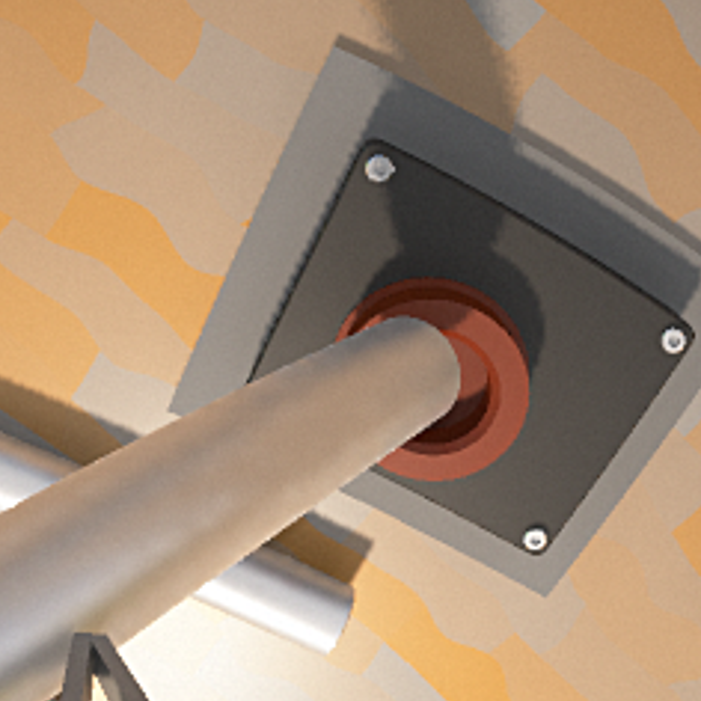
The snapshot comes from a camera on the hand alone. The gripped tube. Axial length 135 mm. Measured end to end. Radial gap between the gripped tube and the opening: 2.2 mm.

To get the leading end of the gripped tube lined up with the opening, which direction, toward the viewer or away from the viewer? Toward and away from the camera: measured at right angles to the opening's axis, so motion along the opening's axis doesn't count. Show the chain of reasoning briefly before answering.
Leading end at (409, 370), opening at (433, 393)
Gap along the axis ≈ 17.2 mm
Pushed straight in, it lands at (407, 346)
Its miss has a component of 49.4 px toward the viewer
Scale that way ≈ 4.12 px/mm
Offset = 49.4 / 4.12 = 12.0 mm
Final answer: Away
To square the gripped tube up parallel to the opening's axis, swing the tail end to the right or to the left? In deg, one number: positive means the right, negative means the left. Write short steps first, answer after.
Leading end at (409, 370)
50 mm back along its center line: (274, 448)
If it were straight, that would be at (417, 471)
The difference has a component of 142.1 px to the left
At about 6.16 px/mm, that's 142.1 / 6.16 = 23.1 mm
Its tail end leans asin(23.1 / 50) = 28° that way, so its leading end points to the right
Final answer: 28
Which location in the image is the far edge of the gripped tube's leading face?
(414, 422)
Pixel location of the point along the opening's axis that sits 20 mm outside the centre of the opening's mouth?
(437, 426)
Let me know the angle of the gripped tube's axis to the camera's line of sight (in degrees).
31
